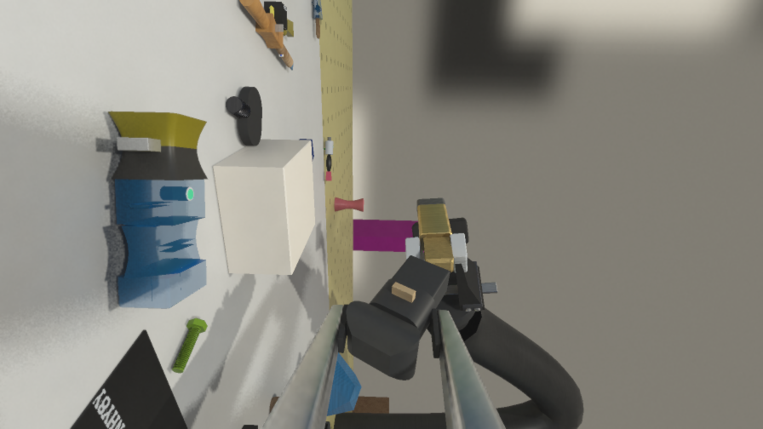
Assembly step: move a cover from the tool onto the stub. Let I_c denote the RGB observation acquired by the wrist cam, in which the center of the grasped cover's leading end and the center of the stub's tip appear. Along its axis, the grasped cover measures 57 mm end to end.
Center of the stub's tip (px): [439, 267]
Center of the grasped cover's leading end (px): [428, 273]
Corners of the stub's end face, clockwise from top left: [426, 261], [453, 260], [453, 272], [426, 273]
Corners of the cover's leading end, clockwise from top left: [410, 254], [450, 270], [446, 291], [407, 275]
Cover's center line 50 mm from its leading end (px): [379, 342]
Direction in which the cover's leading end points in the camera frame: [0.52, -0.47, 0.72]
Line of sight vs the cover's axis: 47°
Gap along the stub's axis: 36 mm
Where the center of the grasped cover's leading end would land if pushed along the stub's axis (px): [424, 235]
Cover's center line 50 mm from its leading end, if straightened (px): [436, 351]
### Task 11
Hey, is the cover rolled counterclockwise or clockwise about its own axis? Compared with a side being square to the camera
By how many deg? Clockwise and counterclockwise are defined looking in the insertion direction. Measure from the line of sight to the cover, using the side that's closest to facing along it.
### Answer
Counterclockwise, 19°
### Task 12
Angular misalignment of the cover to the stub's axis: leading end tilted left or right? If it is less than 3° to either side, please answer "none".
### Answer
Right
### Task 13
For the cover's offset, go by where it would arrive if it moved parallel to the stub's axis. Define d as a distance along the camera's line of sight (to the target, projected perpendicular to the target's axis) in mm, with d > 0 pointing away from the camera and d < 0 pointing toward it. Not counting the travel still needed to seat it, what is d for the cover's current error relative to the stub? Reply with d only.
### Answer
-25
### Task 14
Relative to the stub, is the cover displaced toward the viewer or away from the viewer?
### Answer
Toward the viewer
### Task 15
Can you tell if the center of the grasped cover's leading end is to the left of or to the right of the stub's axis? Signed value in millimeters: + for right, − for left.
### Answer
-7
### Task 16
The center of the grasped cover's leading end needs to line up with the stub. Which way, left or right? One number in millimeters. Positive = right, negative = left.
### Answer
7
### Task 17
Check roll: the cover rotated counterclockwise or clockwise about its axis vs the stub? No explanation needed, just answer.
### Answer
Clockwise
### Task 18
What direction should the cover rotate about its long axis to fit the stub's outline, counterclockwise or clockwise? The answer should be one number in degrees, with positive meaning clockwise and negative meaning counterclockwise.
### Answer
-8
